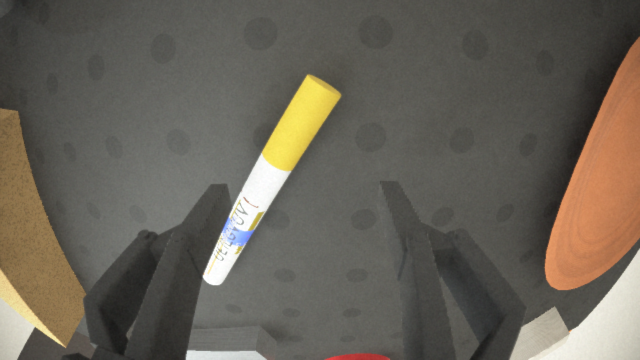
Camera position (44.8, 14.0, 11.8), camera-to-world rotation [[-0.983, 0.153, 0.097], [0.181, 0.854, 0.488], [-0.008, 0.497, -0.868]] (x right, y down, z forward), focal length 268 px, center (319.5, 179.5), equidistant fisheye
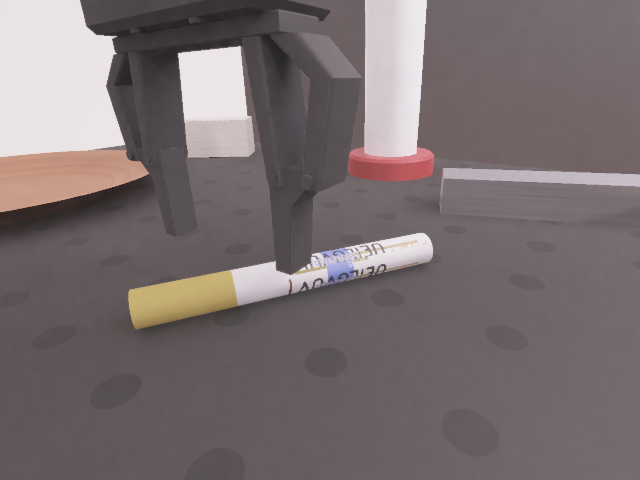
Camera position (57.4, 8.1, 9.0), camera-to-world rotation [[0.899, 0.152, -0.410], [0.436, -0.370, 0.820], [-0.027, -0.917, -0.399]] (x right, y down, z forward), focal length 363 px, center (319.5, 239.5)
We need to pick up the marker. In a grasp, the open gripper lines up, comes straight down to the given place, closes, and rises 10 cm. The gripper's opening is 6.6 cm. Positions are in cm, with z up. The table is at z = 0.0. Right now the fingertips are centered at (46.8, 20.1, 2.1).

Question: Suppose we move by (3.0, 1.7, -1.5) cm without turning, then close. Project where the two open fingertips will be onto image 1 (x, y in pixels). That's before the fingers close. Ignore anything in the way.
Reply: (201, 214) and (317, 214)

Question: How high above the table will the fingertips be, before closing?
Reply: 0.6 cm

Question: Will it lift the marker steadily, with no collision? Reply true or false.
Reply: true

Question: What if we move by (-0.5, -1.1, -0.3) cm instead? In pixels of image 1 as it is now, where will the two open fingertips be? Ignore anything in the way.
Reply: (233, 170) and (386, 167)

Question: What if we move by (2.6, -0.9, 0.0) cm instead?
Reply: (176, 188) and (314, 187)

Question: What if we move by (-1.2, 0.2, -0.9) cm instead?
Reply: (259, 186) and (399, 183)

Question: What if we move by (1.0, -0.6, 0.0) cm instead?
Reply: (206, 188) and (354, 186)

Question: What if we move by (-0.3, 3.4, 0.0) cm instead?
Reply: (259, 250) and (388, 248)

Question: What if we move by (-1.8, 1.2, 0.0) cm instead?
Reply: (275, 213) and (417, 209)
